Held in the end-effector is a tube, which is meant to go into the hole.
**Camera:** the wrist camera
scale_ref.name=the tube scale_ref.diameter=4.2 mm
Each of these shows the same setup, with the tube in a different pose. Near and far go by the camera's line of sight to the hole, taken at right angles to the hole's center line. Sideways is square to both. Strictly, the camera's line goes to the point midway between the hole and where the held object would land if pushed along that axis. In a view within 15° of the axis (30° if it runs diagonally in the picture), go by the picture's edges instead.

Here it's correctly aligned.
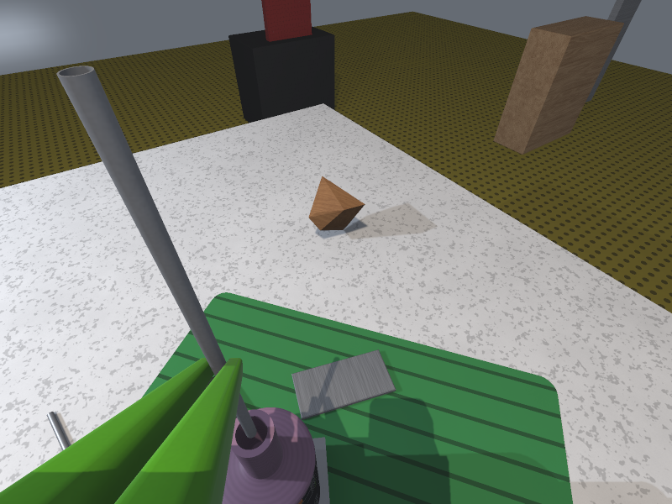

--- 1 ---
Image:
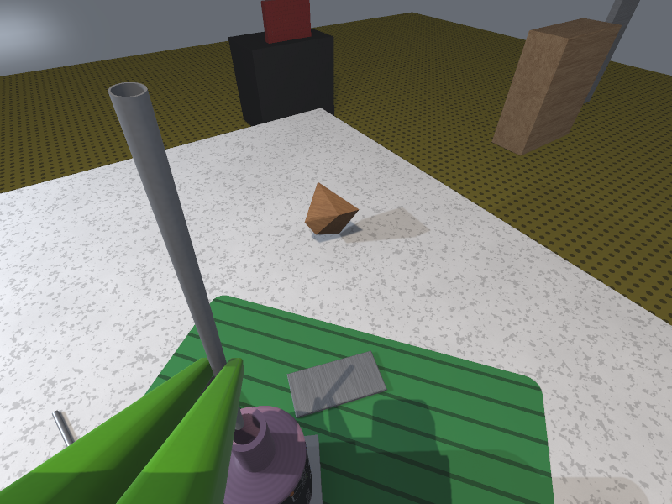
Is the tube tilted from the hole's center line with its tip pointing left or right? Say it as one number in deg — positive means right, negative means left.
-3
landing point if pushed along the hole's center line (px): (243, 433)
